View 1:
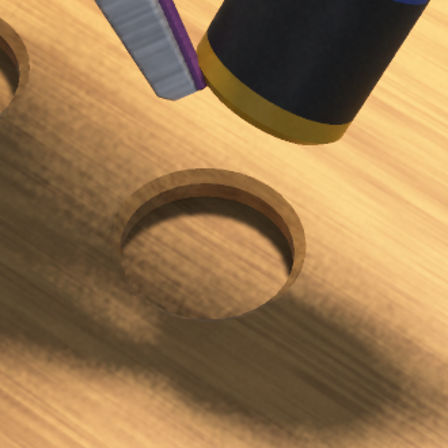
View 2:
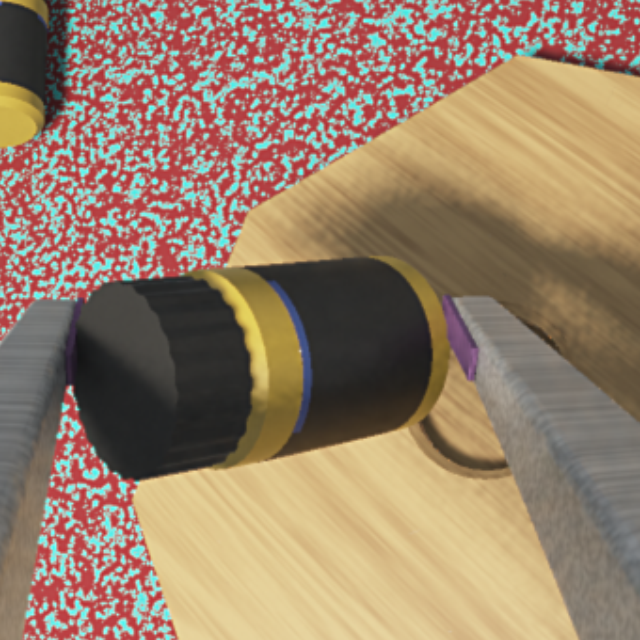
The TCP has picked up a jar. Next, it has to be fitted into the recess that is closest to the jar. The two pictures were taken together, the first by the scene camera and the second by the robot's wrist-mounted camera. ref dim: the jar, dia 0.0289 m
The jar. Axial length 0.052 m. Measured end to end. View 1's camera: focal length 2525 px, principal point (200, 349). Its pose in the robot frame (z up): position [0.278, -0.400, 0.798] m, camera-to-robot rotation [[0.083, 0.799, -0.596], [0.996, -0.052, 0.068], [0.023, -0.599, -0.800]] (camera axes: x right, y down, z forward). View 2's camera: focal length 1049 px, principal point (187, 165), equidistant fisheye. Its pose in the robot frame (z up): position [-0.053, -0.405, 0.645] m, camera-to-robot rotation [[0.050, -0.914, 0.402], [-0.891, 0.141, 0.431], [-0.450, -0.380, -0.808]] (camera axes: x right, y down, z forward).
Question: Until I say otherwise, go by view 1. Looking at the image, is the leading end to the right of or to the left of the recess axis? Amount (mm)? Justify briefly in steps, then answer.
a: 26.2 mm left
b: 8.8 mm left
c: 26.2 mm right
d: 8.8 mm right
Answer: Leading end at (265, 99), recess at (207, 242)
Gap along the axis ≈ 39.1 mm
Pushed straight in, it lands at (255, 245)
Its miss has a component of 48.4 px to the right
Scale that way ≈ 5.5 px/mm
Offset = 48.4 / 5.5 = 8.8 mm
=> d

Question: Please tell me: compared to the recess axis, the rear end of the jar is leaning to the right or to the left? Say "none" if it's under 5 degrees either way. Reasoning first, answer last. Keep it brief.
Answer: Leading end at (265, 99)
10 mm back along its center line: (294, 52)
If it were straight, that would be at (267, 58)
The difference has a component of 26.5 px to the right
At about 5.99 px/mm, that's 26.5 / 5.99 = 4.4 mm
Its rear end leans asin(4.4 / 10) = 26° that way, so its leading end points to the left
=> Right

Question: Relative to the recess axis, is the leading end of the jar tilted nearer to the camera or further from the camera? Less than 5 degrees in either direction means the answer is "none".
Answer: Nearer

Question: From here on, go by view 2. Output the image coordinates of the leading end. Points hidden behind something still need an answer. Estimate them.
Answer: (391, 342)

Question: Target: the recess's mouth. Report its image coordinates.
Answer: (488, 389)

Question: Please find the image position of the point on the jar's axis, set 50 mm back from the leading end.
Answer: (134, 379)

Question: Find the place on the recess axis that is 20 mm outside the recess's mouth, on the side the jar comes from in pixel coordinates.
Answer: (467, 368)

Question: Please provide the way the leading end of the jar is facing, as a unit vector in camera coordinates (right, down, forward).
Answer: [0.82, 0.00, 0.57]

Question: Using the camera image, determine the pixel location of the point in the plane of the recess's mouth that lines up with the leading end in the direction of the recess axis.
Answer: (445, 387)

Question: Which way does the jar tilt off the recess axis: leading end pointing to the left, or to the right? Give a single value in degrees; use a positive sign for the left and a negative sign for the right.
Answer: -30

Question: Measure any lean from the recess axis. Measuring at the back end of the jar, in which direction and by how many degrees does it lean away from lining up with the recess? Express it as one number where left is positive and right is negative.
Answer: +30°

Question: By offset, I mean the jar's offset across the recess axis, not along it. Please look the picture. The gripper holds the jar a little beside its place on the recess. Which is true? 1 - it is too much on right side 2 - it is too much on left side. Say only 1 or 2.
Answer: 2
